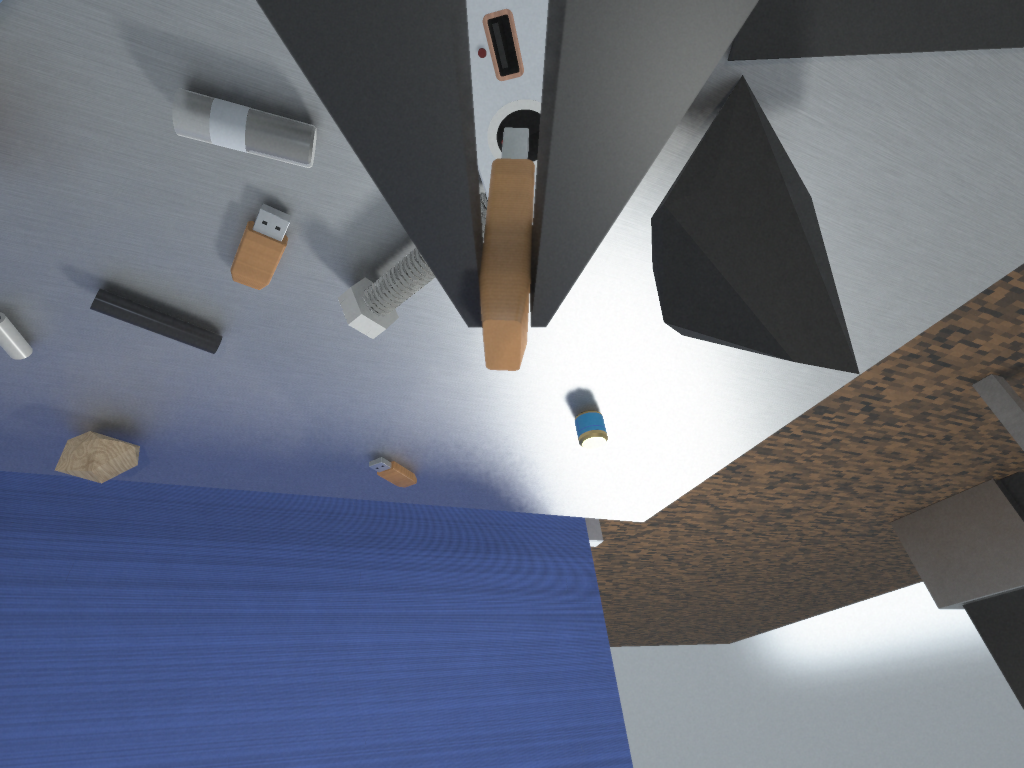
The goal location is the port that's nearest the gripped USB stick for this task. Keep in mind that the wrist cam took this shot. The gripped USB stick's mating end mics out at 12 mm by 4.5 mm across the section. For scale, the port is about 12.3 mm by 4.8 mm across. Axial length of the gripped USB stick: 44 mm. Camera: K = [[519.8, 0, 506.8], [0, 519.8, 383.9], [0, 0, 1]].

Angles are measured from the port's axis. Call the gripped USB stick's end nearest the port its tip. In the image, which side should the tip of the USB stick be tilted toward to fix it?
Left
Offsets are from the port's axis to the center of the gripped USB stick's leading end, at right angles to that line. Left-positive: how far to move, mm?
2 mm
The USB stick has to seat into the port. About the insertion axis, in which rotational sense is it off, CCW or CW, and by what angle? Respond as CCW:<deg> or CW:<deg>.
CW:13.8
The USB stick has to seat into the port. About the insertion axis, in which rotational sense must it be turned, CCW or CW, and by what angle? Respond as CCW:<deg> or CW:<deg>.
CCW:13.8
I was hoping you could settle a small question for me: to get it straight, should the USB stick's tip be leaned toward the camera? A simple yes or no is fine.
No
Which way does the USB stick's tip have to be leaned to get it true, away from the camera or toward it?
Away
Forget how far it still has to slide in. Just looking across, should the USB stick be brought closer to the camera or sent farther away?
closer
